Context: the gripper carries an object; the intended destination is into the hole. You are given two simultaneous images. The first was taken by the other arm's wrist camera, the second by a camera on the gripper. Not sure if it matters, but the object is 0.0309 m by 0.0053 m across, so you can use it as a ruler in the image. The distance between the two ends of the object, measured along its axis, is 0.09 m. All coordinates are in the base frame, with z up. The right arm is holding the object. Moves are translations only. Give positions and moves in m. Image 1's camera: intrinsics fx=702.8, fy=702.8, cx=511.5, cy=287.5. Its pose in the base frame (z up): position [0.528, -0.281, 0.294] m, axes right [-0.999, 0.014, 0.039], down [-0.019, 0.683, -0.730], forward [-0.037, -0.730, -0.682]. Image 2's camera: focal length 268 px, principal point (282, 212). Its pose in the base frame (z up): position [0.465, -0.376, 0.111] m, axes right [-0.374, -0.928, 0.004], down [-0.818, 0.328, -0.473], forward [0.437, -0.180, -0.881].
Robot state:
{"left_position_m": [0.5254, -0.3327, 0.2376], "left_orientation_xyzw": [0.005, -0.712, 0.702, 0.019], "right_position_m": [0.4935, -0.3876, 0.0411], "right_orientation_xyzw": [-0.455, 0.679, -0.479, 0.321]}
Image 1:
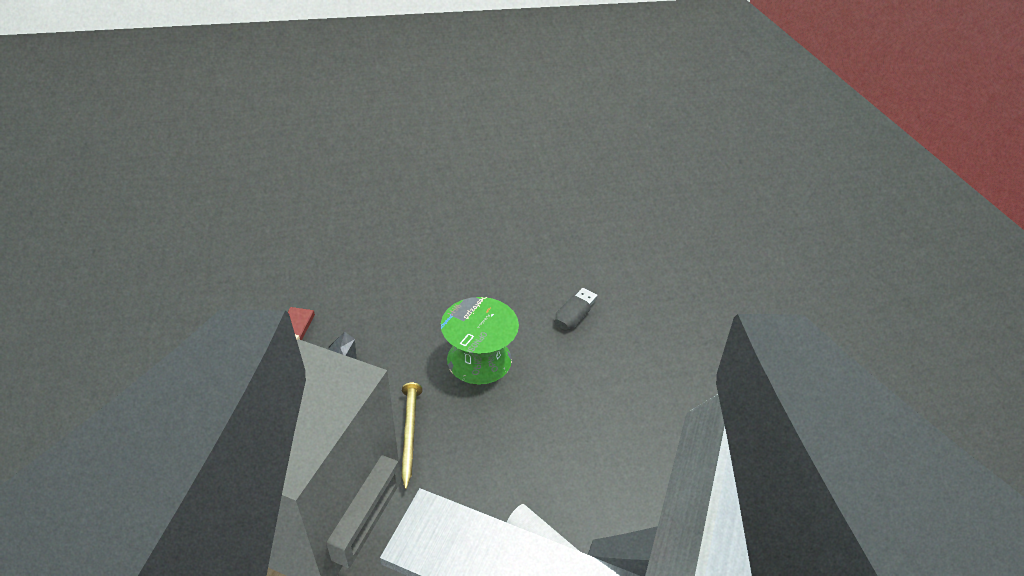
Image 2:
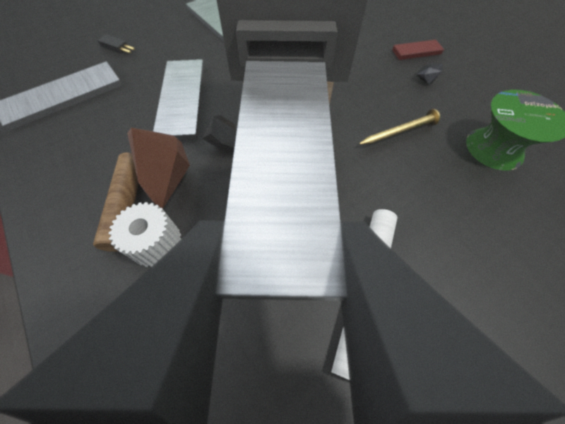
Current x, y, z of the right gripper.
[0.4935, -0.3876, 0.0411]

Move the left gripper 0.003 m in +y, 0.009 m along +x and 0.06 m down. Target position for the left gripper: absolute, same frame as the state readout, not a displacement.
[0.5344, -0.3297, 0.1776]

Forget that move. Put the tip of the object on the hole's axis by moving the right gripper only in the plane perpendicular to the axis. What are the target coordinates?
[0.4934, -0.3879, 0.0415]
